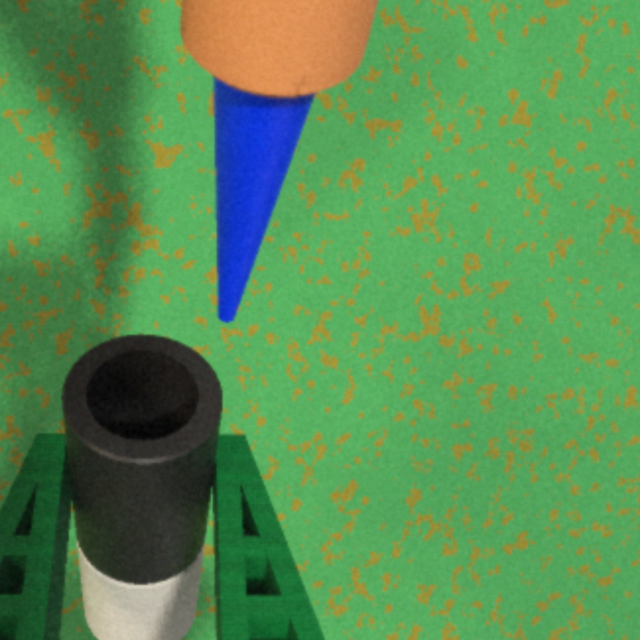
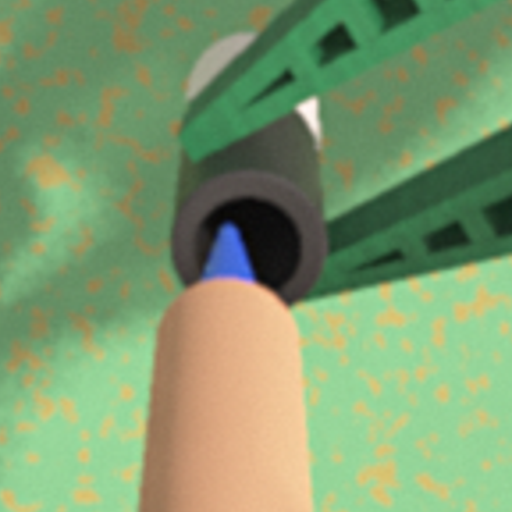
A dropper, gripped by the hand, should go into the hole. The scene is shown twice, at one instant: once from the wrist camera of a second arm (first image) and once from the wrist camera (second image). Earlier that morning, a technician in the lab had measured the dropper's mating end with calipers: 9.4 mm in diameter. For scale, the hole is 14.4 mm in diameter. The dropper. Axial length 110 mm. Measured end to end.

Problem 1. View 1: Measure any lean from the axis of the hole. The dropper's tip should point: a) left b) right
b
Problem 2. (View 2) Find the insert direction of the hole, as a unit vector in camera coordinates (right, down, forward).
[-0.01, -0.56, 0.83]
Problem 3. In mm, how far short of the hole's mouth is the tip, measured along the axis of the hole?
18.7 mm
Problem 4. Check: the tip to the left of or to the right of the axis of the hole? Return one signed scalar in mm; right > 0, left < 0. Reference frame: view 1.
+9.3
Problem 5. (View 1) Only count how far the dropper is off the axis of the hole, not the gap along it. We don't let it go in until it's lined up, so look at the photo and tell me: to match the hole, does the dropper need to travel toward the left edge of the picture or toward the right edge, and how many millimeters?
Toward the left edge, 9.3 mm
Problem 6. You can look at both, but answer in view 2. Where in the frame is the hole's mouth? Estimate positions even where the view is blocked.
(248, 248)
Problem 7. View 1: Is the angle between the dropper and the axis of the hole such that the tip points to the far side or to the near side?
far side
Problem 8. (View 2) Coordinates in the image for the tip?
(228, 233)
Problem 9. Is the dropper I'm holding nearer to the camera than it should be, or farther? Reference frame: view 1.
It's nearer than it should be.
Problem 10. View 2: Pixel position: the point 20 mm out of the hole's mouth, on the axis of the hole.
(247, 311)
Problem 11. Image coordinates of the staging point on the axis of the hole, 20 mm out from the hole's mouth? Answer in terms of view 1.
(143, 284)
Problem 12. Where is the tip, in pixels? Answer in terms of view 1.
(226, 315)
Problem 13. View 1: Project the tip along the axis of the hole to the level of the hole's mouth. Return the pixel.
(214, 415)
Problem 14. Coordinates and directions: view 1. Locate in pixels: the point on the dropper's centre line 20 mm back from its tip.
(249, 174)
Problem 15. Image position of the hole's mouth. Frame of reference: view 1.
(142, 394)
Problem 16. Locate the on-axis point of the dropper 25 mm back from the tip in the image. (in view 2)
(227, 313)
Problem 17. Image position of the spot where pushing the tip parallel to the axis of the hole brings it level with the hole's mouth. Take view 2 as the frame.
(230, 179)
